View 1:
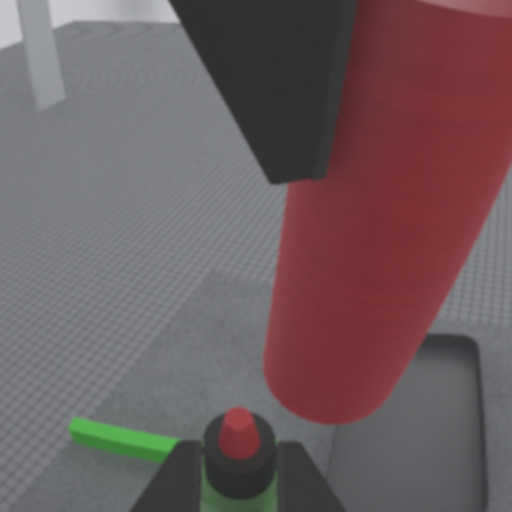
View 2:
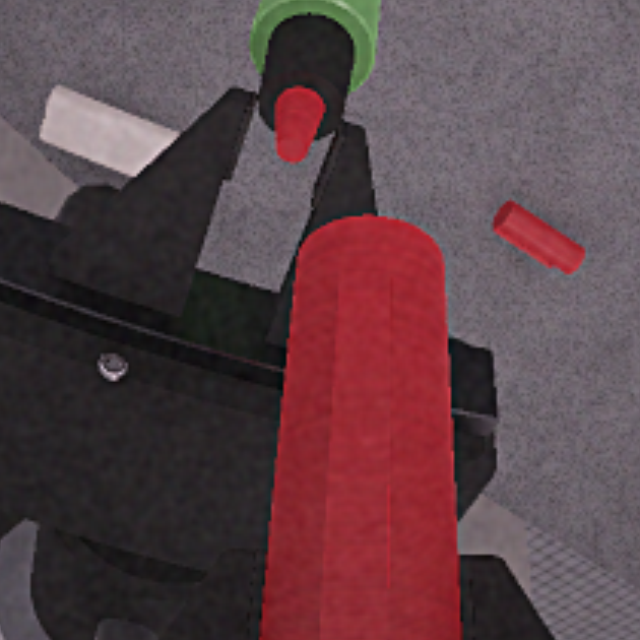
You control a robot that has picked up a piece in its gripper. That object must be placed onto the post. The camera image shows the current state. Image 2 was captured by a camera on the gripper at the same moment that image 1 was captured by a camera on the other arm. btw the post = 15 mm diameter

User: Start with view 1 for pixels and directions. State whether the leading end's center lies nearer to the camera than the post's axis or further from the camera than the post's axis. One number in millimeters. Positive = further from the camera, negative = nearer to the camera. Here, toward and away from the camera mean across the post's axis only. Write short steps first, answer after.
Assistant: View 1: leading end at [329, 364], post at [238, 418]
View 2: leading end at [370, 264], post at [291, 150]
Let g be the gap along the axis, d the offset away from view 1's camera, and s the offset to the right in view 1
s ≈ 12.9 mm
In view 1 it looks 7.1 mm out along the axis: 0.41 g + 0.9 d - 0.15 s = 7.1
In view 2 it looks 12.9 mm out along the axis: 0.62 g - 0.76 d + 0.2 s = 12.9
Solving: g = 18.6 mm, d = 1.6 mm
=> 1.6

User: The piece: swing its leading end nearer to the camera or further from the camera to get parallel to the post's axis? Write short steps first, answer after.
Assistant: If it were straight, the piece would be seen about 31° from end-on
It's seen about 29° from end-on
Its back end leans 31 - 29 = 2° nearer to the camera, so its leading end points further from the camera
=> Nearer

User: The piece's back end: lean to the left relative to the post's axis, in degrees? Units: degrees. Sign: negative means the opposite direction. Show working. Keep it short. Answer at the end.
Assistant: Leading end at [329, 364]
50 mm back along its center line: [427, 47]
If it were straight, that would be at [394, 33]
The difference has a component of 30.7 px to the right
At about 12.2 px/mm, that's 30.7 / 12.2 = 2.5 mm
Its back end leans asin(2.5 / 50) = 3° that way, so its leading end points to the left
=> -3

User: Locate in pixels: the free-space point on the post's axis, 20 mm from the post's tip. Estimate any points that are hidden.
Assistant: [237, 360]

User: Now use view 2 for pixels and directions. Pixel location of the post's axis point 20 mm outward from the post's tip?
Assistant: [273, 244]

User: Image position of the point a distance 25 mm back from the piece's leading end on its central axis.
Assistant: [366, 424]

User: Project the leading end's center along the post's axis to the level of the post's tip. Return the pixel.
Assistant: [376, 176]

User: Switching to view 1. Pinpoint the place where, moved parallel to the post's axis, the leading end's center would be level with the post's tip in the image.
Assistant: [316, 417]
